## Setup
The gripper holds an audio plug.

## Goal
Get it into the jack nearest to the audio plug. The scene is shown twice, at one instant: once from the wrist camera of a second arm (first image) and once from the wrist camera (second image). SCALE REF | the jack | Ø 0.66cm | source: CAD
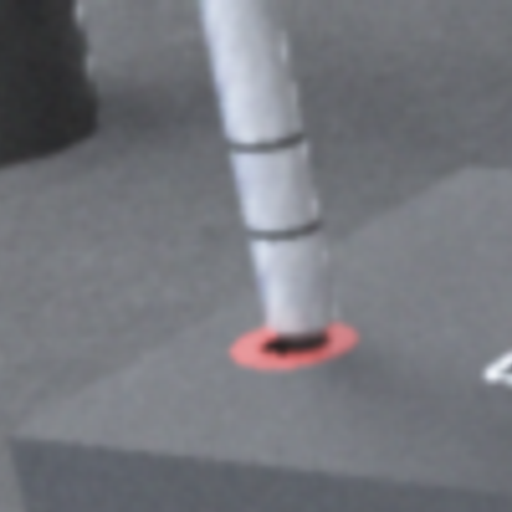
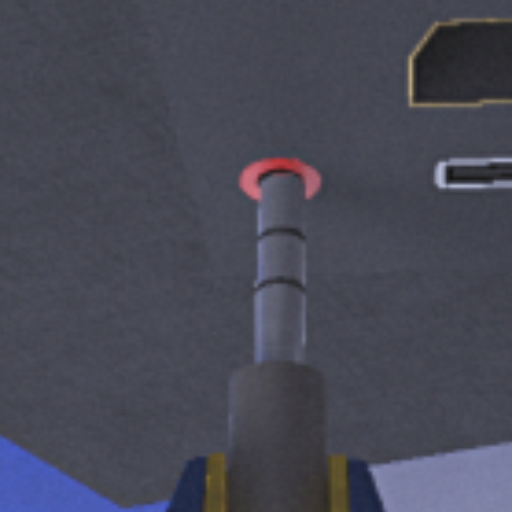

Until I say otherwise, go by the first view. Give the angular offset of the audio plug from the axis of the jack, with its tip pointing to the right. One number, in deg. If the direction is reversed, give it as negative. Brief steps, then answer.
Tip at (305, 331)
20 mm back along its center line: (258, 101)
If it were straight, that would be at (258, 101)
The difference has a component of 0.3 px to the right
At about 11.89 px/mm, that's 0.3 / 11.89 = 0.0 mm
Its tail end leans asin(0.0 / 20) = 0° that way
So: 0
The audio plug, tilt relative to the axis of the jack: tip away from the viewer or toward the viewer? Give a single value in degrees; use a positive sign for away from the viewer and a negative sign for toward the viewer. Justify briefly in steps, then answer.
Tip at (305, 331)
20 mm back along its center line: (258, 101)
If it were straight, that would be at (258, 101)
The difference has a component of 0.3 px away from the viewer
At about 3.11 px/mm, that's 0.3 / 3.11 = 0.1 mm
Its tail end leans asin(0.1 / 20) = 0° that way
So: 0
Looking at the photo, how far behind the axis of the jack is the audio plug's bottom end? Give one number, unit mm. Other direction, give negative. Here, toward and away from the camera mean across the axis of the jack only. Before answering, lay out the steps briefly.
The first view: tip at (305, 331), jack at (295, 344)
The second view: tip at (283, 181), jack at (280, 181)
Let g be the gap along the axis, d the offset away from the first view's camera, and s the offset to the right in the first view
s ≈ 1.1 mm
In the first view it looks 1.0 mm out along the axis: 0.95 g + 0.31 d = 1.0
In the second view it looks 0.4 mm across the axis (right is positive): -0.69 d + 0.72 s = 0.4
Solving: g = 0.9 mm, d = 0.6 mm
So: 0.6
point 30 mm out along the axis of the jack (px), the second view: (277, 381)
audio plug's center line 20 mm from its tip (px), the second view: (280, 313)
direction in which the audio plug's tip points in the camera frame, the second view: [0.01, -0.93, 0.36]
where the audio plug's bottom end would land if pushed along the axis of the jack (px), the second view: (283, 176)
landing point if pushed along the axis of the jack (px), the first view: (307, 340)
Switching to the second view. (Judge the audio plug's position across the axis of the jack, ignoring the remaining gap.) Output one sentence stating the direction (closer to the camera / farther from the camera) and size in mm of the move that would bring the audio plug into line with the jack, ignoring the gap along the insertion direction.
Move it 1.3 mm farther from the camera.
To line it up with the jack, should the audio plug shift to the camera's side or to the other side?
the other side
